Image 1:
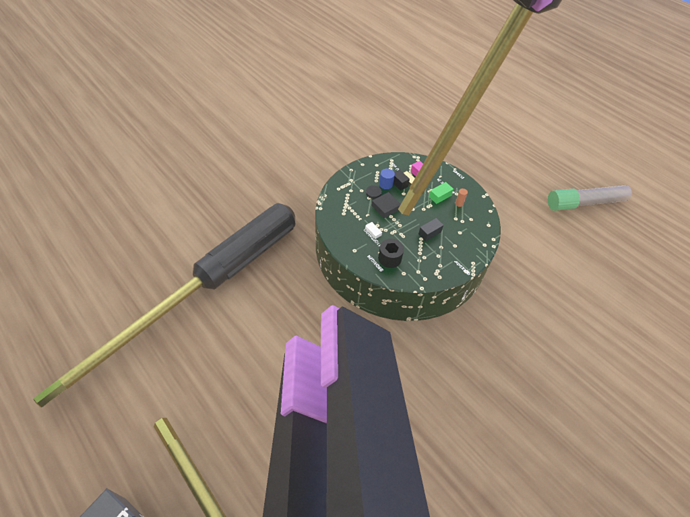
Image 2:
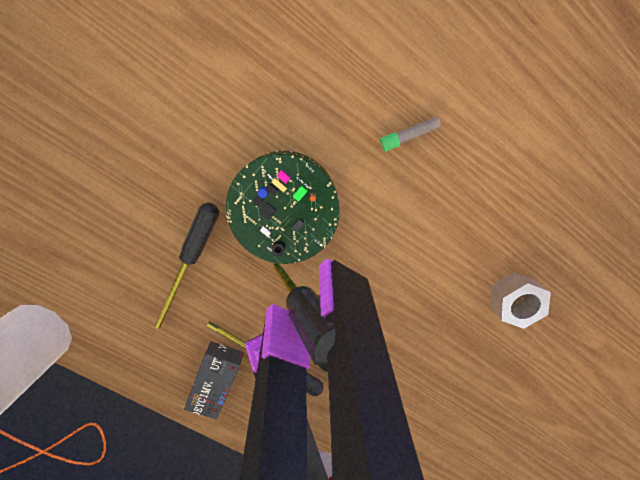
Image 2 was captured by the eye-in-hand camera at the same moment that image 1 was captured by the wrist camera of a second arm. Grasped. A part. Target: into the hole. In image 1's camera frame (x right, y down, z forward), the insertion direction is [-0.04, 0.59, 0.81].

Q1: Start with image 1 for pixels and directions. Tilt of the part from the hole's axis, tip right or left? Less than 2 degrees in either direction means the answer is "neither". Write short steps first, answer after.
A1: Tip at [404, 211]
50 mm back along its center line: [478, 86]
If it were straight, that would be at [429, 90]
The difference has a component of 48.3 px right
At about 3.55 px/mm, that's 48.3 / 3.55 = 13.6 mm
Its tail end leans asin(13.6 / 50) = 16° that way, so its tip points left
Answer: Left
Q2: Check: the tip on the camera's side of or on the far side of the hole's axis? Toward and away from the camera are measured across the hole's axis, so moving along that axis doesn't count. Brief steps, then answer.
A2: Image 1: tip at [404, 211], hole at [391, 248]
Image 2: tip at [276, 266], hole at [278, 249]
Let g be the gap along the axis, d the offset away from image 1's camera, and s the offset to the right in image 1
s ≈ 1.7 mm
In image 1 it looks 13.9 mm out along the axis: 0.62 g + 0.79 d - 0.01 s = 13.9
In image 2 it looks 10.8 mm out along the axis: 0.4 g - 0.87 d - 0.28 s = 10.8
Solving: g = 24.6 mm, d = -1.7 mm
Answer: Camera's side
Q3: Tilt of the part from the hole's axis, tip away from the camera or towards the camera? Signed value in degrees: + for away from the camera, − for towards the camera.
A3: -13
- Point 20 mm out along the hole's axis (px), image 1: [398, 215]
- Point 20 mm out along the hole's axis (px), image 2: [274, 261]
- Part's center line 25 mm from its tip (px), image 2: [282, 274]
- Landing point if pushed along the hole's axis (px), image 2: [280, 251]
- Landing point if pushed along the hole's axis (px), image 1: [395, 251]
